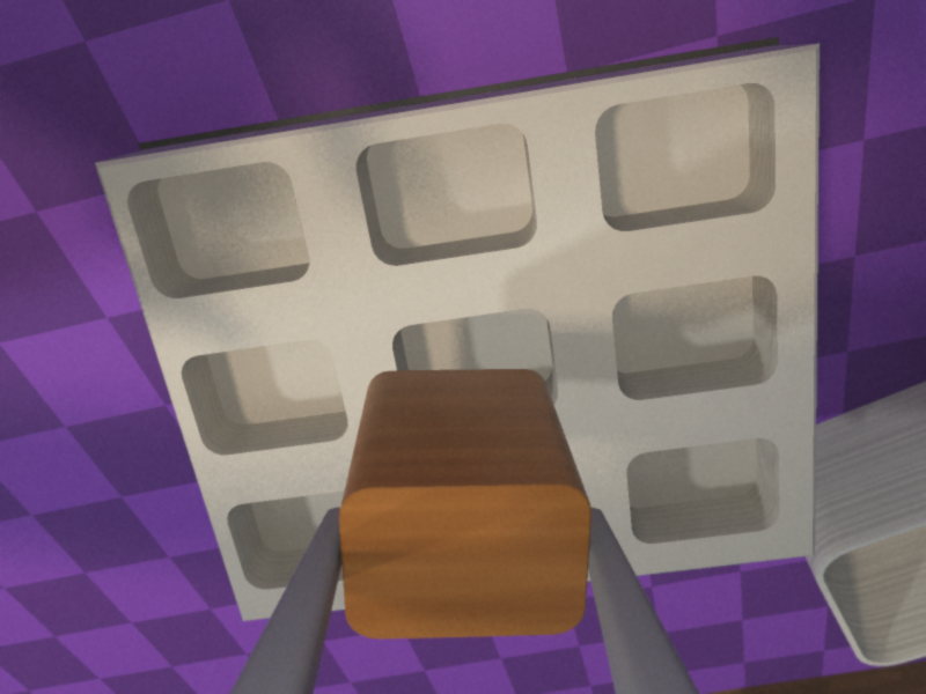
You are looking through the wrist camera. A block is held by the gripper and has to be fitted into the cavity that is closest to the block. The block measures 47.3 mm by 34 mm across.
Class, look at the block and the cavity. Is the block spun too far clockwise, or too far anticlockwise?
clockwise

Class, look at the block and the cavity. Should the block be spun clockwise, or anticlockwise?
anticlockwise

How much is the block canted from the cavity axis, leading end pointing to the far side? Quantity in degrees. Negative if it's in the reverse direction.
2

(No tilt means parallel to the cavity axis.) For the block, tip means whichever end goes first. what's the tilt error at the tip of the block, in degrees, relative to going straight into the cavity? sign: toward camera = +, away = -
-2°

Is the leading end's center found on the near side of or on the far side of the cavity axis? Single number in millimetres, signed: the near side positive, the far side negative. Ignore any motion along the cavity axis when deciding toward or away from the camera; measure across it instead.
-3.1

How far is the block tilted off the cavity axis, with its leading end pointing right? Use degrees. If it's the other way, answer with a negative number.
-3

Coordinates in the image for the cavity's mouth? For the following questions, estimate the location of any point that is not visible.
(476, 370)

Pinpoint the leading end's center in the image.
(457, 428)

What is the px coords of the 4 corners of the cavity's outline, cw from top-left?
(388, 328), (547, 305), (560, 410), (409, 430)

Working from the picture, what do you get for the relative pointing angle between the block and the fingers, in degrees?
4

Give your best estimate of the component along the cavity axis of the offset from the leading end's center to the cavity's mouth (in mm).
33.9

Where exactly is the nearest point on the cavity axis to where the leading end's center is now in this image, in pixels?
(475, 418)

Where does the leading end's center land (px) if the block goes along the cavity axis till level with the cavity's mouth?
(460, 379)
